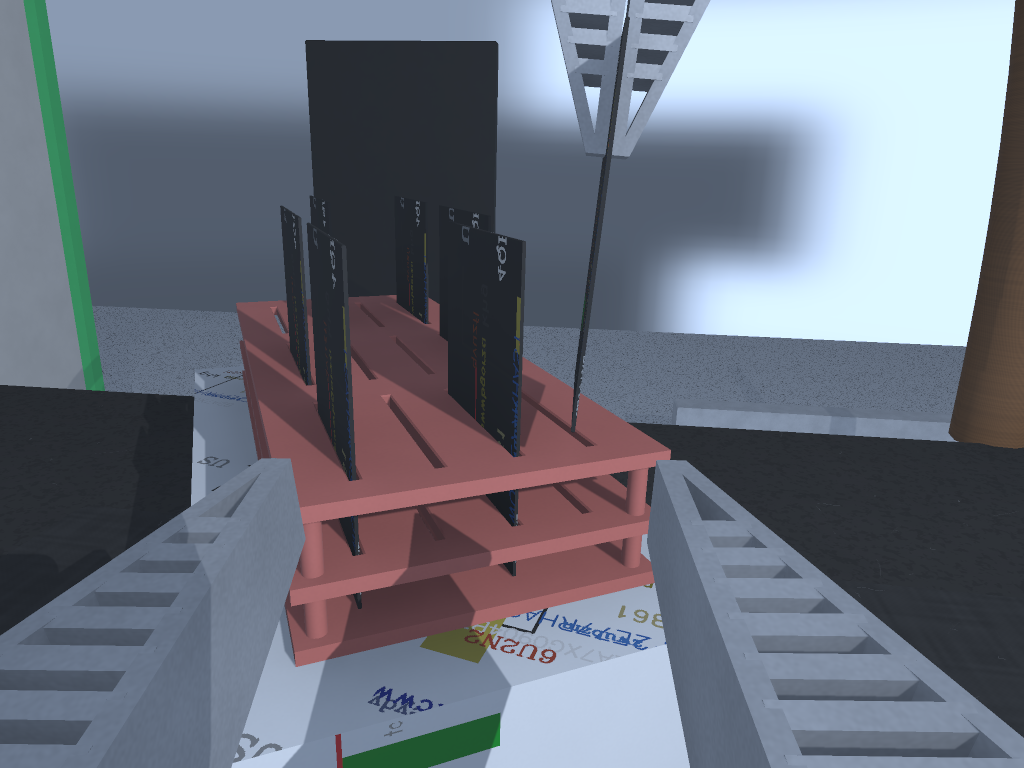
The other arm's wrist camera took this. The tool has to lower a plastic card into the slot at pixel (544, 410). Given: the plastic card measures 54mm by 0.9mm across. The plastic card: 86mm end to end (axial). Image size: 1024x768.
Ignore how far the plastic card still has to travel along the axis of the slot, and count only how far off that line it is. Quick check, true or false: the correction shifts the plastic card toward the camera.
False

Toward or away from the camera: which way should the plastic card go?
Away from the camera

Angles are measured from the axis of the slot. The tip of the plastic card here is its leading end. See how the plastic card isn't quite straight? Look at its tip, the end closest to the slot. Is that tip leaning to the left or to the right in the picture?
Left

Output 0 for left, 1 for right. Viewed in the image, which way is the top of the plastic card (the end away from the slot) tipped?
1

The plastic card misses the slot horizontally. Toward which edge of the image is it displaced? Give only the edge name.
right

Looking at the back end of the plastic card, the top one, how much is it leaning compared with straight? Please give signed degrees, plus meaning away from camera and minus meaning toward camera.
+2°

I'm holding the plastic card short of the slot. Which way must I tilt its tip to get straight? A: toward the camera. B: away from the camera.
B
